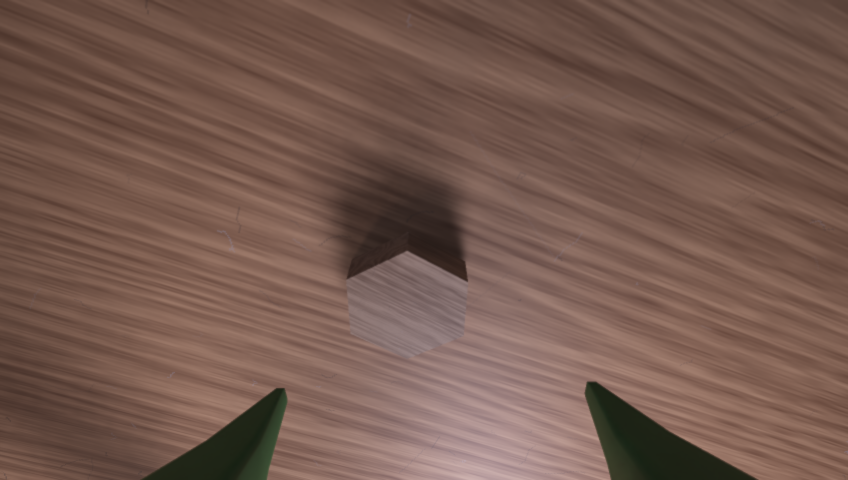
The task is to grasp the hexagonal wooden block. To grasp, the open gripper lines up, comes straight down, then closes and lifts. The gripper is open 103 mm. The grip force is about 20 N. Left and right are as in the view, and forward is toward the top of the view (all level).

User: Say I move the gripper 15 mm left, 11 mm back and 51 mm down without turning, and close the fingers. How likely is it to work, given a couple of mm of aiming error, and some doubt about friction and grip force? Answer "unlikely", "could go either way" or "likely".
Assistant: could go either way
